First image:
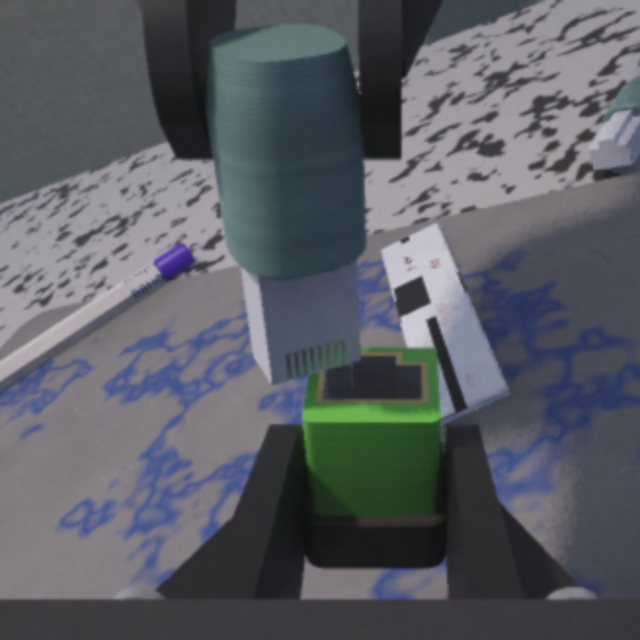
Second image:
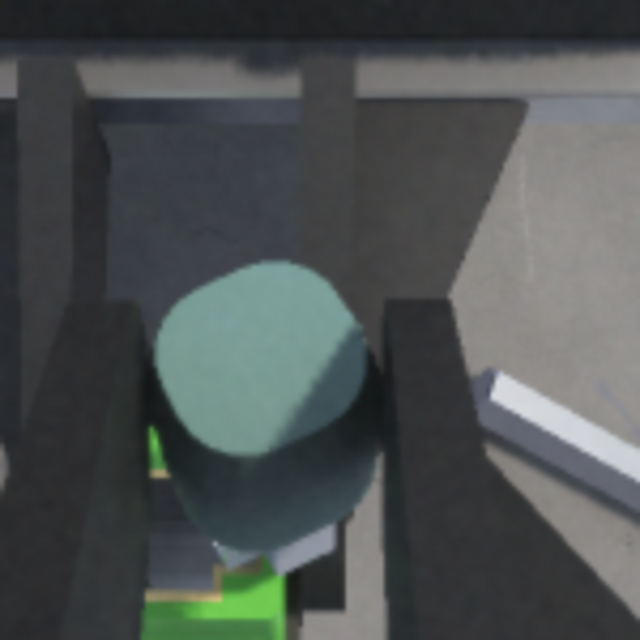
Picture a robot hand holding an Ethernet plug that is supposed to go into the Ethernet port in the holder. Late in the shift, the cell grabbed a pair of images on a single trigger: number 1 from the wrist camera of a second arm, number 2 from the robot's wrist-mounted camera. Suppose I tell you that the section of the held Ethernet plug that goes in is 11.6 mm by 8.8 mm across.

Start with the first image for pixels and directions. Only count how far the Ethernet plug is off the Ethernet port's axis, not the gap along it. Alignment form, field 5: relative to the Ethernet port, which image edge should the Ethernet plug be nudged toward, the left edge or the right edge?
Right edge
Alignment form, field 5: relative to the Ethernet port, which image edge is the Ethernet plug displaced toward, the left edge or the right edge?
Left edge
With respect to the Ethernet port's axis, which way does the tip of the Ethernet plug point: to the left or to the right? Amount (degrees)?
0°
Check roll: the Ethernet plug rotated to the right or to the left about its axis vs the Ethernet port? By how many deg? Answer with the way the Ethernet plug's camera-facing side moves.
27° right
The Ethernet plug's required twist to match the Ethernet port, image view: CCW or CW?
CW
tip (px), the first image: (307, 360)
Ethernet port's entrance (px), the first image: (373, 382)
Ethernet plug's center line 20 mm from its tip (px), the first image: (293, 205)
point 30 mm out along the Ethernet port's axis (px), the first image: (366, 144)
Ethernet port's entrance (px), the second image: (178, 521)
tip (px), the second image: (275, 503)
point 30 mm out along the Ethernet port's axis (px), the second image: (144, 412)
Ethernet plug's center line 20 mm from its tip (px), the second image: (267, 432)
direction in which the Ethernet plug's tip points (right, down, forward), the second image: [0.00, 0.33, 0.95]
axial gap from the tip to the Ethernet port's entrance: 3.7 mm
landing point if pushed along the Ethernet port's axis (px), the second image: (276, 514)
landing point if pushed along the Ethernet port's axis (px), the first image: (309, 384)
